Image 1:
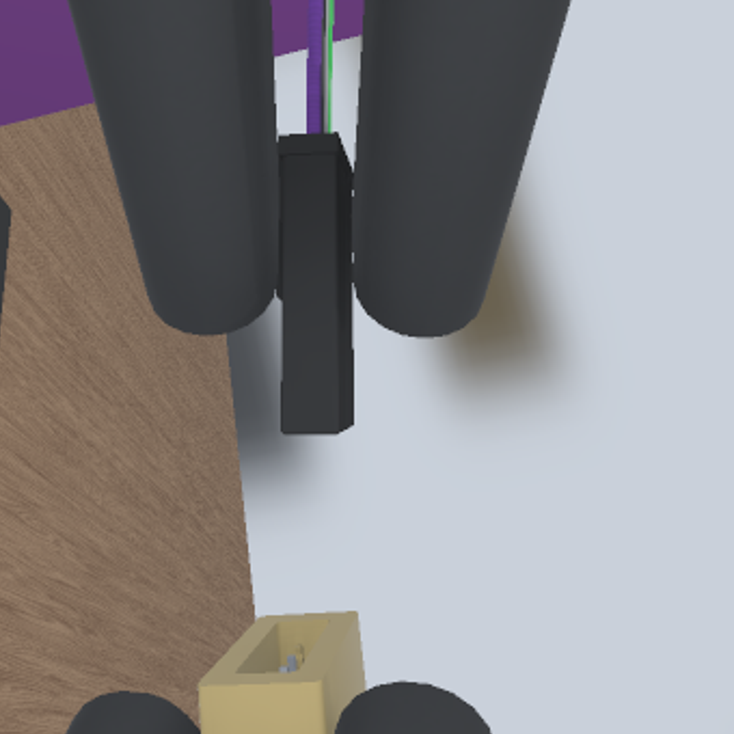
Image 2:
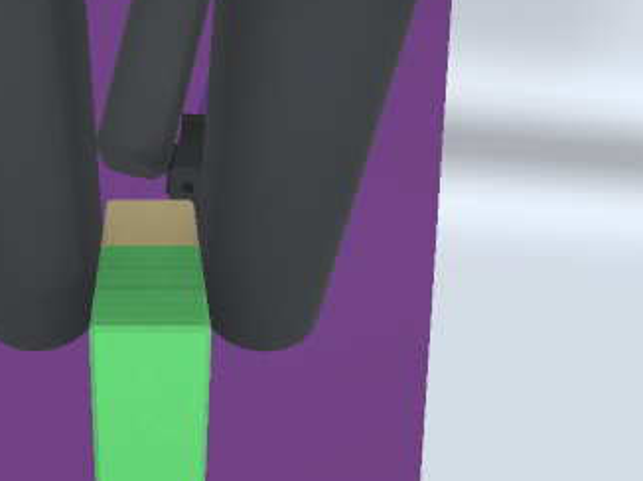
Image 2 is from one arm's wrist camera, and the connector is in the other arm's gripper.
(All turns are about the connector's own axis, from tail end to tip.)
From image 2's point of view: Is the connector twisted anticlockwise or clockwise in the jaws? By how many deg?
Anticlockwise, 8°
